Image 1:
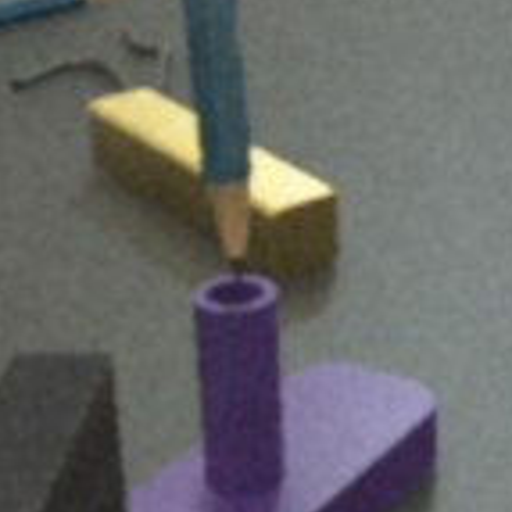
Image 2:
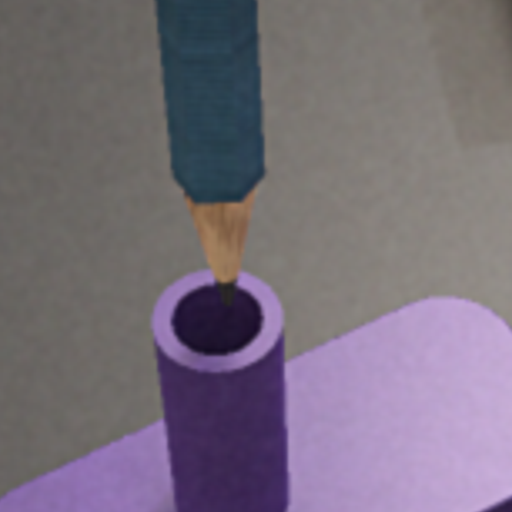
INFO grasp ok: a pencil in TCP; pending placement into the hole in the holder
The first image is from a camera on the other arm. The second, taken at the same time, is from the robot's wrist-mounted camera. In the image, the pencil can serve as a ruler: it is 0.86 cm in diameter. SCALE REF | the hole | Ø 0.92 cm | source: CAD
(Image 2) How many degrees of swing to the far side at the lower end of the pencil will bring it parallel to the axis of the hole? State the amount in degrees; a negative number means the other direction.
5
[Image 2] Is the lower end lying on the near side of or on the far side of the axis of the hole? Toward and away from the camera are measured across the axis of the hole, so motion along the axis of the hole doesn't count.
far side
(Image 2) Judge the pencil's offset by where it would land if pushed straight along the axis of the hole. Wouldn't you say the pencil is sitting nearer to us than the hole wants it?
No
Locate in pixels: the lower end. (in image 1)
(238, 280)
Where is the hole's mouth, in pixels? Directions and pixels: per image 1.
(234, 293)
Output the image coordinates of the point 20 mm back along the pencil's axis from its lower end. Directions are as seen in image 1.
(226, 158)
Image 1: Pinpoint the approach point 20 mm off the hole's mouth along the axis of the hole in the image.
(227, 174)
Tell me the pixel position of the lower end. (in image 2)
(228, 302)
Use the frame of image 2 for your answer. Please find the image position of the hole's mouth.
(217, 319)
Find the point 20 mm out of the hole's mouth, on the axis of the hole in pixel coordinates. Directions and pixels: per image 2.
(206, 186)
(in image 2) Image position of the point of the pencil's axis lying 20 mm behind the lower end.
(217, 153)
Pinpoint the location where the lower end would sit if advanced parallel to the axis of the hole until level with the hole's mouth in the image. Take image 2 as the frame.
(229, 312)
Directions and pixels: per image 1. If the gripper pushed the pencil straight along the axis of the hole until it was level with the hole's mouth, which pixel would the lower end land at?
(239, 289)
